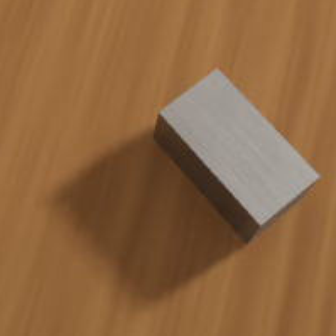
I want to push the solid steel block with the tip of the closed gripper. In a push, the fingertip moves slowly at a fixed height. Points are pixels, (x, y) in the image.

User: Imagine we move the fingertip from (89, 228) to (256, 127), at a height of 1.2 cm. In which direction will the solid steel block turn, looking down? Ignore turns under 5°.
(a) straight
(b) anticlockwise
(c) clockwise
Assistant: c

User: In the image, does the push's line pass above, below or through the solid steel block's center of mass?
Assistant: Above it

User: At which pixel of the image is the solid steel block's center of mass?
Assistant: (232, 156)
